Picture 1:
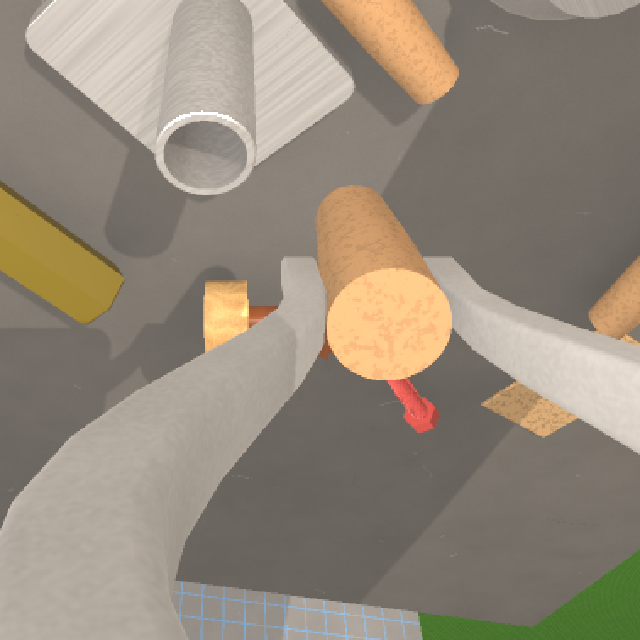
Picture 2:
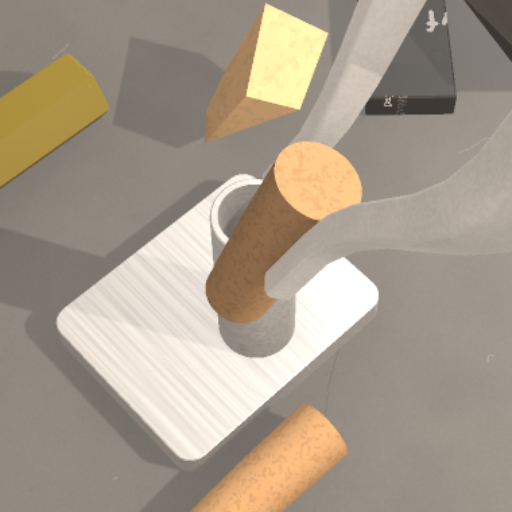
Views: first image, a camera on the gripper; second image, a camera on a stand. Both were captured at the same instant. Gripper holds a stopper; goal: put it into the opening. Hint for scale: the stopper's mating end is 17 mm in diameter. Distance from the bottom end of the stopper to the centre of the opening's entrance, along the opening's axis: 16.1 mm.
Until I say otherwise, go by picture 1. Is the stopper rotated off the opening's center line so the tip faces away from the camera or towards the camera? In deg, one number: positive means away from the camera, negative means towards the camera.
21.1
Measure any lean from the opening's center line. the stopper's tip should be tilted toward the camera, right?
yes
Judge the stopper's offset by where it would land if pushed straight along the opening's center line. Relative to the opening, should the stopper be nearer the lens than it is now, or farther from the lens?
Nearer
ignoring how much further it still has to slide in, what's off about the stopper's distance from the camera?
it's too far
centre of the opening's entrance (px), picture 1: (205, 156)
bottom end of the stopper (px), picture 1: (352, 220)
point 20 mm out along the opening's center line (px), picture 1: (202, 217)
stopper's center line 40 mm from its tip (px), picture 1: (383, 308)
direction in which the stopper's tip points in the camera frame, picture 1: [0.02, -0.36, 0.93]
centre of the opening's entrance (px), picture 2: (254, 215)
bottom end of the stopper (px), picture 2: (237, 293)
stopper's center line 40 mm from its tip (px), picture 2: (306, 197)
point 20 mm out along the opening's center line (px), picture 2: (252, 169)
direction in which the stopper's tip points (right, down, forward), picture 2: [-0.36, 0.52, 0.77]
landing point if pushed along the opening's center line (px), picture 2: (238, 326)
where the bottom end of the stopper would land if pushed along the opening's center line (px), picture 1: (344, 171)
